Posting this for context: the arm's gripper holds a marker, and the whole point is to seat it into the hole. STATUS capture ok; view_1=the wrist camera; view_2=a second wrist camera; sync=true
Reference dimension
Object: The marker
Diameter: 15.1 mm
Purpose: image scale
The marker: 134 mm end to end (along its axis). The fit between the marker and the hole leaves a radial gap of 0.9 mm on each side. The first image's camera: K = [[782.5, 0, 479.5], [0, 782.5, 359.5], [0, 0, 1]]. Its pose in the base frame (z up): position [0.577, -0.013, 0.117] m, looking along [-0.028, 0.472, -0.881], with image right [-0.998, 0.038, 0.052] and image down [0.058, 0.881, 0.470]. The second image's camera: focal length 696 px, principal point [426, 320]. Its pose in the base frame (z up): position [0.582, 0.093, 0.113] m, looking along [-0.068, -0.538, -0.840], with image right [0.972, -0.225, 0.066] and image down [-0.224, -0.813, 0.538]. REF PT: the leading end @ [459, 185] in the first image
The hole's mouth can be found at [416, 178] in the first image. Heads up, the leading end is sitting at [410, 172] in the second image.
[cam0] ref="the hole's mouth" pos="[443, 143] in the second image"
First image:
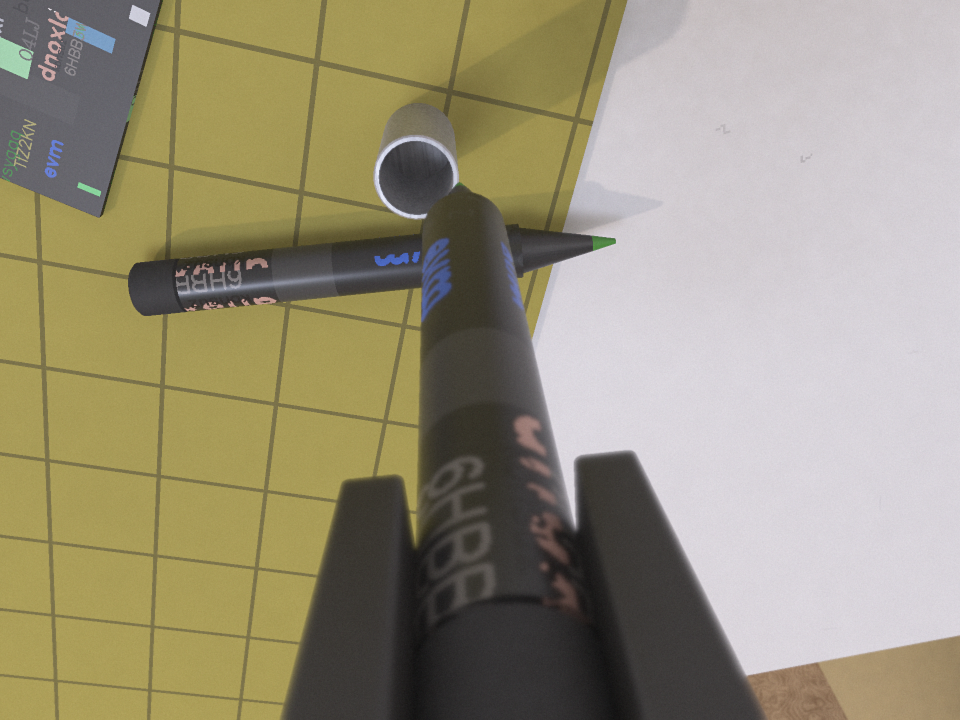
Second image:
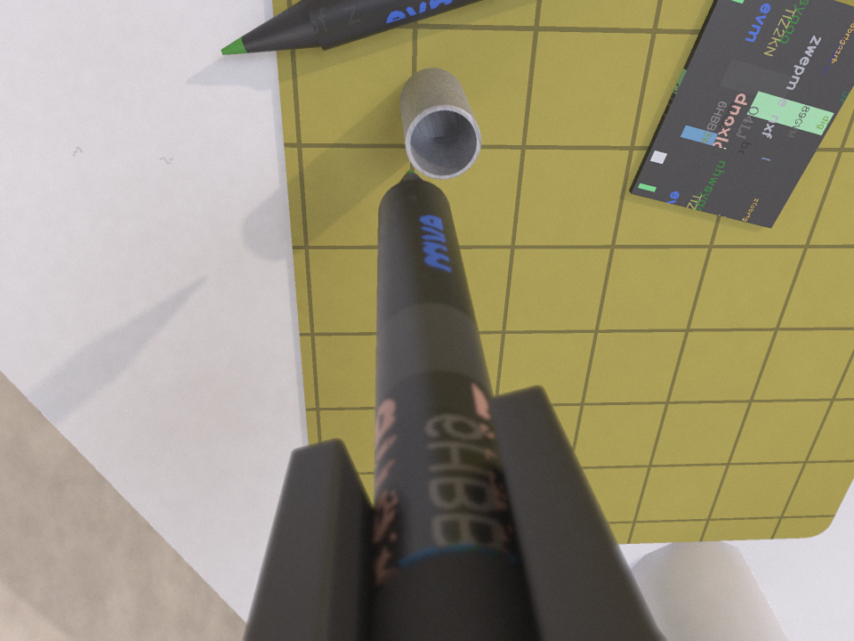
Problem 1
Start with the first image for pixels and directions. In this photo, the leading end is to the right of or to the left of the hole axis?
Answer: right
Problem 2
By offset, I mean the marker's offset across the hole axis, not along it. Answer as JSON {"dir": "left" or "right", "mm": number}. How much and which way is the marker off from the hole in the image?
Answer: {"dir": "right", "mm": 9}
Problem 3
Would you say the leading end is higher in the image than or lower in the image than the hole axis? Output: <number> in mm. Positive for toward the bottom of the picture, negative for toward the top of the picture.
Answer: -1
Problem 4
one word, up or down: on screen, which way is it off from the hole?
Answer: up
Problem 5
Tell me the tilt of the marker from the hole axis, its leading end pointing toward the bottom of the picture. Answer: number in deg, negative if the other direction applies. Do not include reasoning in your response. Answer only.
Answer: -2
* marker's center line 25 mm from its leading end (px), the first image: [463, 227]
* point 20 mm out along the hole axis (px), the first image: [414, 204]
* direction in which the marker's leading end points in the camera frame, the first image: [-0.06, -0.50, 0.86]
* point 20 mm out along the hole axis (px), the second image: [451, 172]
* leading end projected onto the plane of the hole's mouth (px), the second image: [408, 156]
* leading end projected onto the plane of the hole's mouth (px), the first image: [457, 172]
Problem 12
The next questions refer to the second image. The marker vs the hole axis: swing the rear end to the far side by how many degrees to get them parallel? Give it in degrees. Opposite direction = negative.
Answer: 2
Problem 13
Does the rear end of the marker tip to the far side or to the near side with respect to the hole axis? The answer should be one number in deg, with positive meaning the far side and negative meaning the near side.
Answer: -2
